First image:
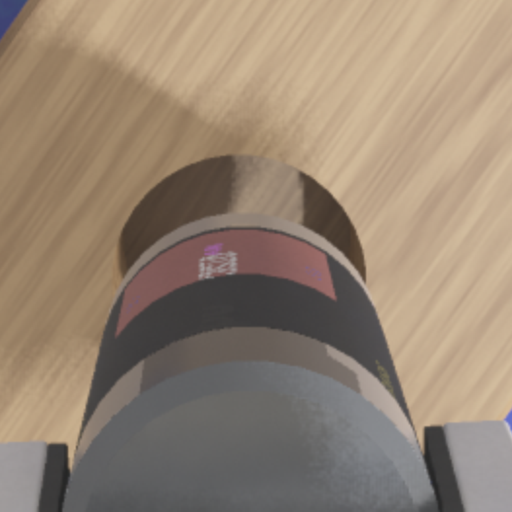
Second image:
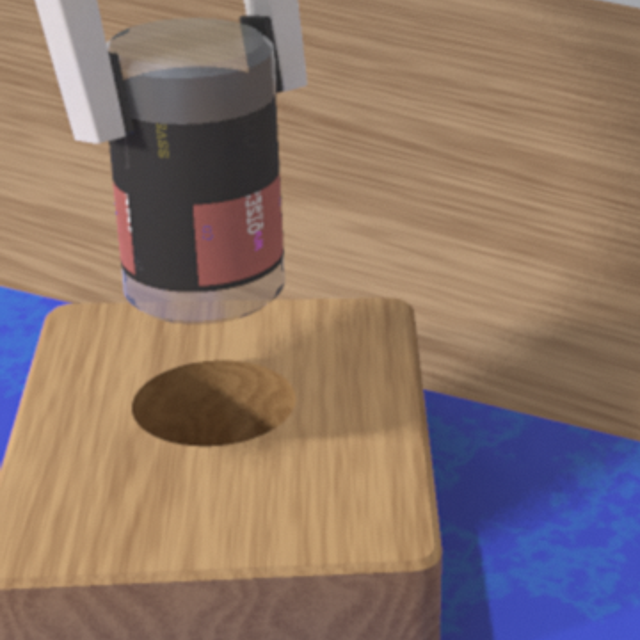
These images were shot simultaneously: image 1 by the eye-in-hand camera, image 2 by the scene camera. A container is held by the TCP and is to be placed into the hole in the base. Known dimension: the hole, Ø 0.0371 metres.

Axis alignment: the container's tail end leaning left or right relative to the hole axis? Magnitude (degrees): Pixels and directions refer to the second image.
Left, 1 degree
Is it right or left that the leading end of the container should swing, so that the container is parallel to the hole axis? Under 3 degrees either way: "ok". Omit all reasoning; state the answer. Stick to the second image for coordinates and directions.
ok
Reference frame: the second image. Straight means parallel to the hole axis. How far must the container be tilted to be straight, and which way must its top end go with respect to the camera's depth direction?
2 degrees, top end toward the camera
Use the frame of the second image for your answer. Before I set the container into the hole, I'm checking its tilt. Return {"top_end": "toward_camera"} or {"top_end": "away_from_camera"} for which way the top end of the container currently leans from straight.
{"top_end": "away_from_camera"}
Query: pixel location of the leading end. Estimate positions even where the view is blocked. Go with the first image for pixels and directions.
[242, 344]
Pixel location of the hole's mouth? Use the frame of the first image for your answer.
[238, 281]
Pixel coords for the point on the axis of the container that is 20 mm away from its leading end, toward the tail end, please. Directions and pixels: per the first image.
[244, 402]
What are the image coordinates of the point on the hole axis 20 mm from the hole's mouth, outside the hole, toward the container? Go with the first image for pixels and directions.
[240, 320]
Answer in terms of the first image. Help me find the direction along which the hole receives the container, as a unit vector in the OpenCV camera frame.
[0.01, -0.05, 1.00]
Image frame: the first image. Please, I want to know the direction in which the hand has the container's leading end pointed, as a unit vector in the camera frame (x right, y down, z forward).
[0.01, -0.08, 1.00]
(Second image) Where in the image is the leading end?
[206, 291]
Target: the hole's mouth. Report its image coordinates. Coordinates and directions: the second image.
[214, 401]
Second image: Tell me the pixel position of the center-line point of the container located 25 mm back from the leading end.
[198, 188]
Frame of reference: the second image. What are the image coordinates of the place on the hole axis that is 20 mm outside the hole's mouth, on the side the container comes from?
[209, 326]
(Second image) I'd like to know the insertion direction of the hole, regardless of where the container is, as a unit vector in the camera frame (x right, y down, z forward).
[-0.05, 0.88, 0.47]
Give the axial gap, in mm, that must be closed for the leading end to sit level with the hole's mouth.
28.6 mm
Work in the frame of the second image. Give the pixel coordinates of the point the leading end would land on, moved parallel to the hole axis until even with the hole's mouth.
[212, 400]
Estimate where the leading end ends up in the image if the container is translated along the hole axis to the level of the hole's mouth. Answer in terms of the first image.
[239, 285]
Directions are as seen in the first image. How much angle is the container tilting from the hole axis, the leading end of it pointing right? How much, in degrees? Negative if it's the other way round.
0
